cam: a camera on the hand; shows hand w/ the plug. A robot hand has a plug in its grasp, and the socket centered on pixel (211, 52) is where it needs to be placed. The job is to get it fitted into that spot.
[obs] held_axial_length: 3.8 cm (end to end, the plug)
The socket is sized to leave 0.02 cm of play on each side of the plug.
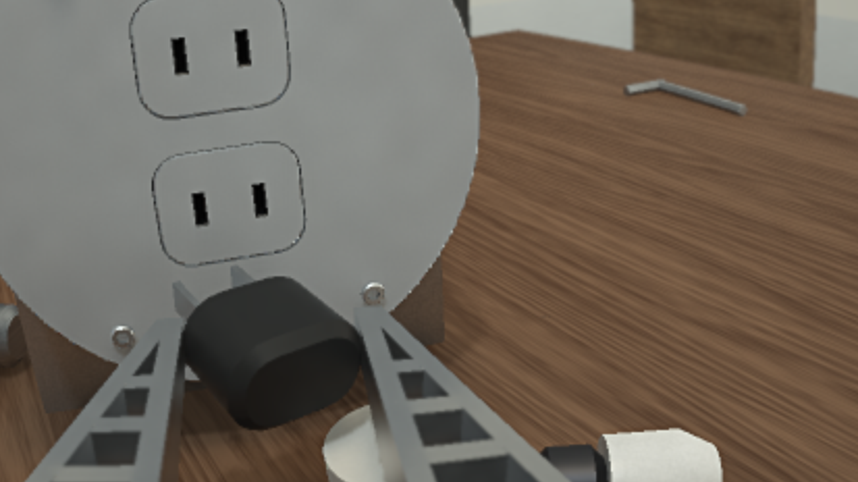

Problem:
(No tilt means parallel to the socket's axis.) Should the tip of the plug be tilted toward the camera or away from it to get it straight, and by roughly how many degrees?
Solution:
Away from the camera, 9.4°
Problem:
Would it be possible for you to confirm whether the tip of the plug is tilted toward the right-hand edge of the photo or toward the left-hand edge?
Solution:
It is tilted toward the left-hand edge.
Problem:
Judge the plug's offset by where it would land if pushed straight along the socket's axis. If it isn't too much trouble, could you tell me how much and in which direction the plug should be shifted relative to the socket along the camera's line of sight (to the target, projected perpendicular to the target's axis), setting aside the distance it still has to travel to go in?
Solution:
42.0 mm toward the camera
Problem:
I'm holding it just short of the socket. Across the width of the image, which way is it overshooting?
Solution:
To the left.
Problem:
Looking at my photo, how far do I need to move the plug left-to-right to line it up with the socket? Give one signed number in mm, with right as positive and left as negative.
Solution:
+16.1 mm
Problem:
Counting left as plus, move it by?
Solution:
-16.1 mm
